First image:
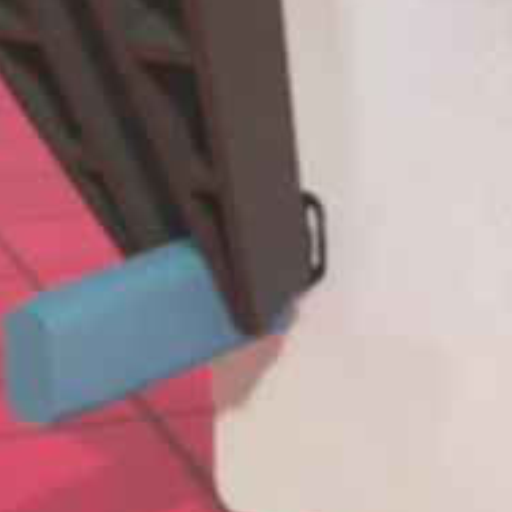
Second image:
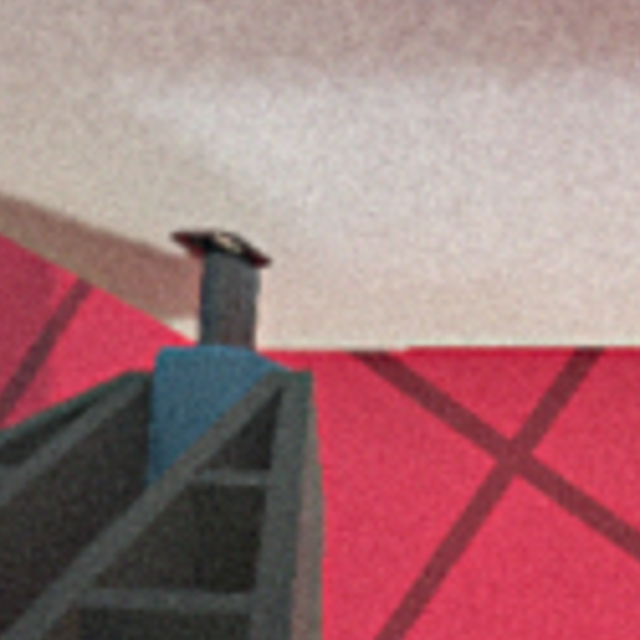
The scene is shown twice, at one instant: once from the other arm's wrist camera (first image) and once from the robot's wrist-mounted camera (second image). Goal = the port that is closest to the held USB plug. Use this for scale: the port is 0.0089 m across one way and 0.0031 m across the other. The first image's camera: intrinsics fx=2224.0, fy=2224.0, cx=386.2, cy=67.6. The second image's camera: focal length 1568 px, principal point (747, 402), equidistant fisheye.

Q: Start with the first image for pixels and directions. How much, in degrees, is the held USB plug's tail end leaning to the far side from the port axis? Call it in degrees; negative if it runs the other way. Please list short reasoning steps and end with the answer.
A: Tip at (306, 256)
30 mm back along its center line: (125, 328)
If it were straight, that would be at (129, 314)
The difference has a component of 8.9 px to the far side
At about 6.79 px/mm, that's 8.9 / 6.79 = 1.3 mm
Its tail end leans asin(1.3 / 30) = 2° that way, so its tip points to the near side
Final answer: +2
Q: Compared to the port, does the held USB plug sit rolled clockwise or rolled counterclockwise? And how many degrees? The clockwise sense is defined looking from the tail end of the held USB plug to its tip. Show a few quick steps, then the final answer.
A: Across its tip, its midline runs from (305, 222) to (307, 289)
Matched to the port, that would run from (304, 221) to (308, 290)
So it's rolled about 2° clockwise
Final answer: clockwise, 2°
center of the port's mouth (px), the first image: (307, 238)
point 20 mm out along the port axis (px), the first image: (193, 274)
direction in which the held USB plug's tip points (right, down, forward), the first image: [0.61, -0.19, 0.77]
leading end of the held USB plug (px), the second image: (233, 261)
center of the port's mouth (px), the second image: (222, 249)
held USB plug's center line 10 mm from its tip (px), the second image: (222, 399)
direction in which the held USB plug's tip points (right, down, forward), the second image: [0.03, -0.99, 0.11]
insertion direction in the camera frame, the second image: [0.01, -0.99, 0.16]
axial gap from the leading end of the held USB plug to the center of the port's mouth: 0.4 mm
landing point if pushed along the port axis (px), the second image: (233, 256)
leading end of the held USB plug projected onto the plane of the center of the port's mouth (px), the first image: (308, 255)
